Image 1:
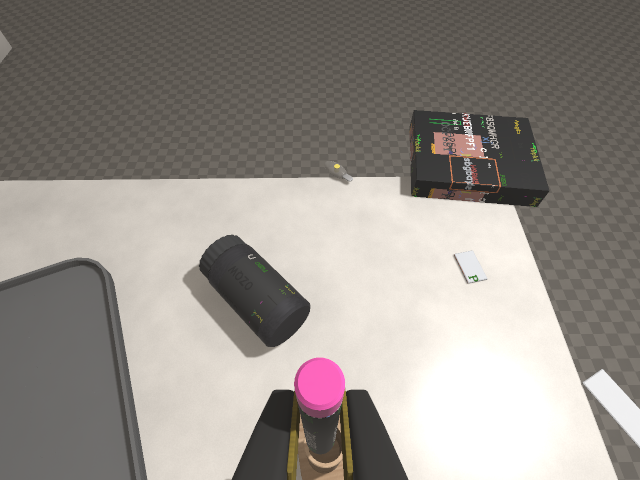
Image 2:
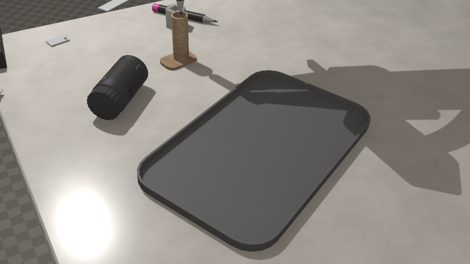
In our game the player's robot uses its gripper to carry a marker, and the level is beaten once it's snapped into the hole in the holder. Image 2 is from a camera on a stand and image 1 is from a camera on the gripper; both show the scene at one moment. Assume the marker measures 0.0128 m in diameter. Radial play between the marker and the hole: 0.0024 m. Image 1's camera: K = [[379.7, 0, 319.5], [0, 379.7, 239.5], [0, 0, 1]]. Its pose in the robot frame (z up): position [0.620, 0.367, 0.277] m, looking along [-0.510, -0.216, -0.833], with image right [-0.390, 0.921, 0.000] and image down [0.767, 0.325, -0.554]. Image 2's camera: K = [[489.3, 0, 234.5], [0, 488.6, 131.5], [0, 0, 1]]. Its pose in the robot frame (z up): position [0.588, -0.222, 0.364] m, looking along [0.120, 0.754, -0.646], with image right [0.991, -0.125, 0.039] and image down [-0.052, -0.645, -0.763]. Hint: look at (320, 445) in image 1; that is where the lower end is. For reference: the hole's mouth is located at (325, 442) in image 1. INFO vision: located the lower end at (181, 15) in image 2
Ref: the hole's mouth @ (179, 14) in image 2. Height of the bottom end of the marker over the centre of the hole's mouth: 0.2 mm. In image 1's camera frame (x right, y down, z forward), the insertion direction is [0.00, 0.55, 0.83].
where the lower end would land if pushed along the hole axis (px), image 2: (181, 15)
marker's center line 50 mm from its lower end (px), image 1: (320, 426)
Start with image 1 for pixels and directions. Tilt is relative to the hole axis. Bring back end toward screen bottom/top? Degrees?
Toward screen bottom, 2°
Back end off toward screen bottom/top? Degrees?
Toward screen top, 2°
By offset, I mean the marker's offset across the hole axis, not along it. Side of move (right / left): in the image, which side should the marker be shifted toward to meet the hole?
Right
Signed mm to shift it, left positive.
-2.4 mm
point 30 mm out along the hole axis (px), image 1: (326, 434)
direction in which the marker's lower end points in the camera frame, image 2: [-0.01, 0.75, 0.66]
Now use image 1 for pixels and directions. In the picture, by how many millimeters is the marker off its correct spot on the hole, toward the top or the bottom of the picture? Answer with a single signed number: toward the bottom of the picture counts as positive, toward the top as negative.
+1.2 mm
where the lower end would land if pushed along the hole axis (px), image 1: (320, 445)
